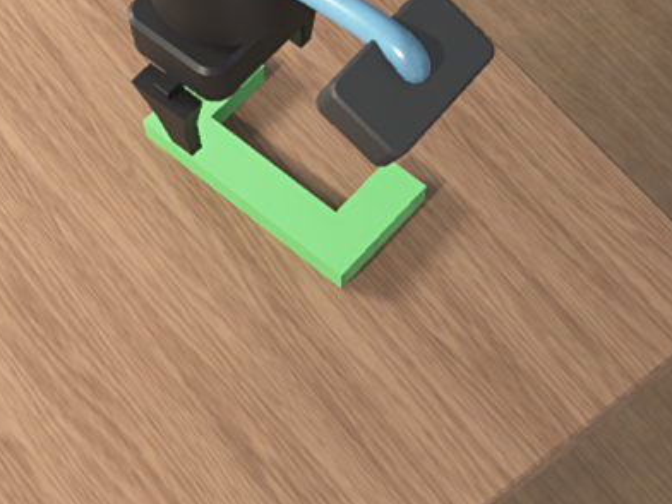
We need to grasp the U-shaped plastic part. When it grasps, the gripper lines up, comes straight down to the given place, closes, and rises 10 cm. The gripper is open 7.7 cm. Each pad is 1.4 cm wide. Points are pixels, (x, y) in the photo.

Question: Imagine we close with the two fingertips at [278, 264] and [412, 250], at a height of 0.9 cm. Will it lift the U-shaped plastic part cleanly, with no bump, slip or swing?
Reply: No
